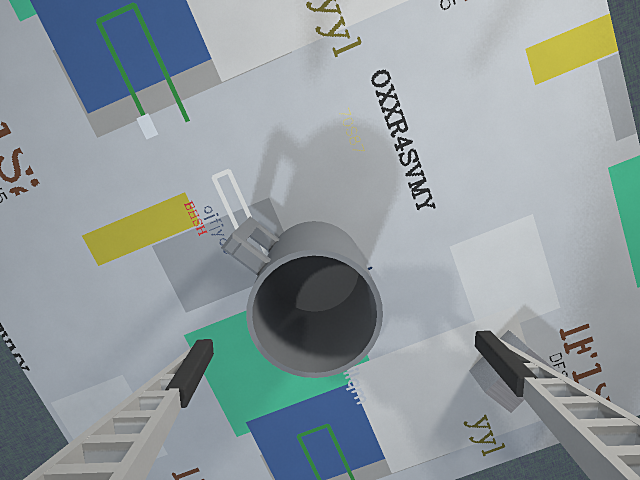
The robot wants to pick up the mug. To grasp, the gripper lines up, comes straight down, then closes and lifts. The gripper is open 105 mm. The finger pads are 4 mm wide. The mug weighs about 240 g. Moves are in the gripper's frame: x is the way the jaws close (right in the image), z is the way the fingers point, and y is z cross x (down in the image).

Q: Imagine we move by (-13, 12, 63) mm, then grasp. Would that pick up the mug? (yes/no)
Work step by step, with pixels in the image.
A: Open fingertips: (220, 314) and (406, 309)
Their height above the table: 108 mm
Way in: clear.
Between the pads: nothing. They close 8 mm short of it.
Answer: no

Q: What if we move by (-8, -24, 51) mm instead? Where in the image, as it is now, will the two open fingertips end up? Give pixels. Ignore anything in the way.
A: (219, 257) and (422, 251)

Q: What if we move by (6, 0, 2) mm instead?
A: (229, 343) and (486, 335)

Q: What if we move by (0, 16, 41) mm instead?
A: (236, 337) and (441, 331)

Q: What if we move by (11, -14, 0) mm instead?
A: (239, 313) and (504, 305)

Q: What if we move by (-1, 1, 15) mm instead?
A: (219, 332) and (457, 324)

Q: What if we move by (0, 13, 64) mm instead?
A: (244, 314) and (428, 309)

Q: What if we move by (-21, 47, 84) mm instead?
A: (220, 353) and (385, 347)

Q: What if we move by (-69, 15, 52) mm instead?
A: (112, 330) and (307, 324)
